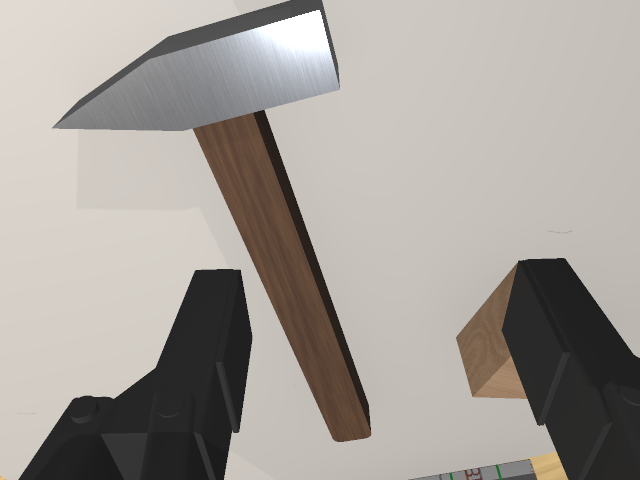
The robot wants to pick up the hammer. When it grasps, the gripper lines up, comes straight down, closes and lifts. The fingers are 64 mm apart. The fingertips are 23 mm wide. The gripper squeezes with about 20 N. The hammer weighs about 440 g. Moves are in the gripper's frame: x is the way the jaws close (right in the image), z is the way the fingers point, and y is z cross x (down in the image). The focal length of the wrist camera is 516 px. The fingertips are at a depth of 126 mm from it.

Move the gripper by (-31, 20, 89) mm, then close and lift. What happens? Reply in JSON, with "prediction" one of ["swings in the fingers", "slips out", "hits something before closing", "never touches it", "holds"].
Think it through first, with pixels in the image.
Open fingertips: (203, 191) and (360, 185)
Their height above the table: 9 mm
Way in: clear.
The fingers overlap it by 10 mm from their tips.
Width at the pads: 31 mm
Once gripped, the pads press on it head-on.
Weight: about 440 g
Center of mass: (232, 108), 36 mm horizontally from the middle of where it's gripped
The pads can hold that.
Answer: {"prediction": "holds"}

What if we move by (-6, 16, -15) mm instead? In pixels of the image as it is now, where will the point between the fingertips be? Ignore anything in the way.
(355, 393)

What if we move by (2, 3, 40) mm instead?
(372, 217)

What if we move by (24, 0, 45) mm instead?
(440, 198)

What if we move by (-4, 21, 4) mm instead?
(361, 347)

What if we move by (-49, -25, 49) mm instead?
(198, 129)

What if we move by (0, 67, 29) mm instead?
(366, 380)

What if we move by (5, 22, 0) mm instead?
(392, 360)

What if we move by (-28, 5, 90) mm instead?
(285, 151)
